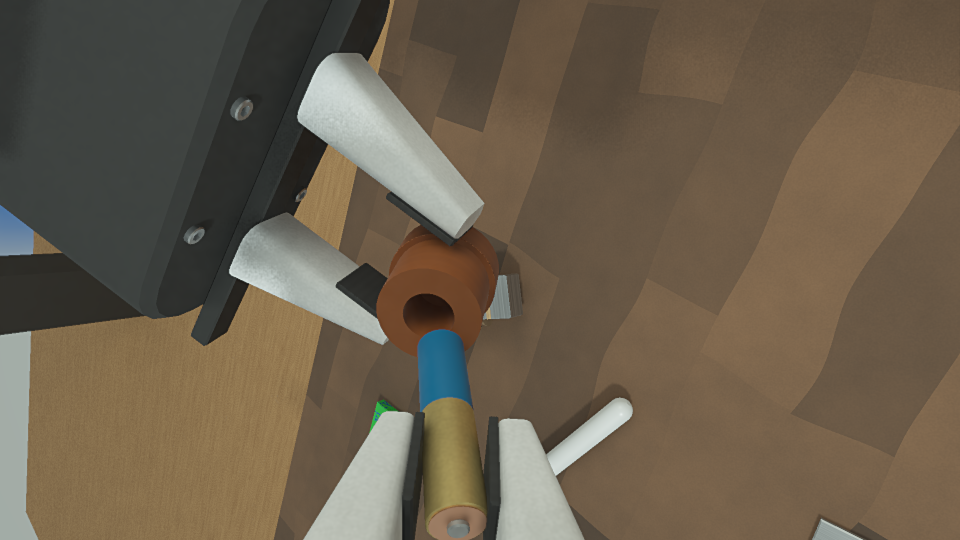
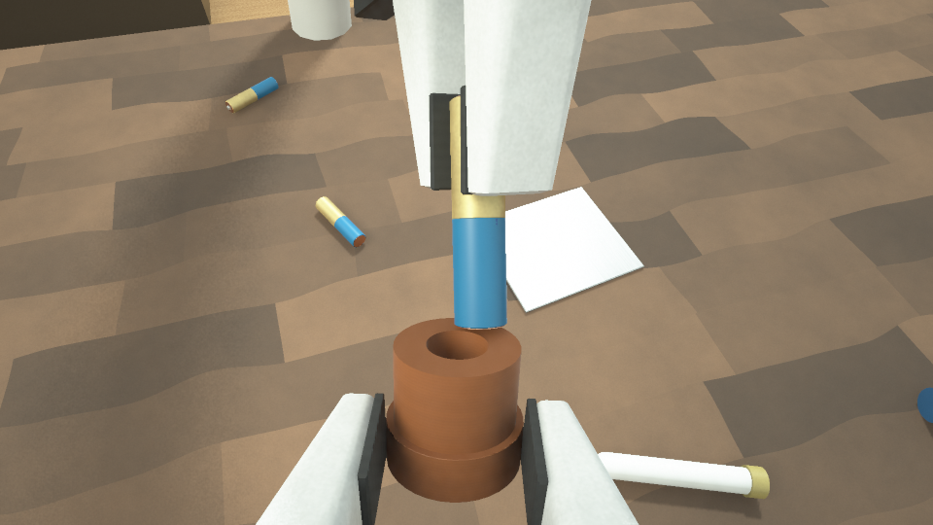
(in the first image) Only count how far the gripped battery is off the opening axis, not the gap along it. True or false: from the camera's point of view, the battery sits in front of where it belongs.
False
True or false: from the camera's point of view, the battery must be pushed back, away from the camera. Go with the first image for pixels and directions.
False
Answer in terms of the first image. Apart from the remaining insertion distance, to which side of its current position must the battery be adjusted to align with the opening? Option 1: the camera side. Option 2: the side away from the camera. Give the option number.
1
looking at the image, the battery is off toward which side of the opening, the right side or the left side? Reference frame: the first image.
the right side
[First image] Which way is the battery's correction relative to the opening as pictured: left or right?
Left
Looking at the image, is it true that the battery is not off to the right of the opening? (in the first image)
No
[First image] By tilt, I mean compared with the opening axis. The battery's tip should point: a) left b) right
b
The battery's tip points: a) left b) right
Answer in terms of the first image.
a
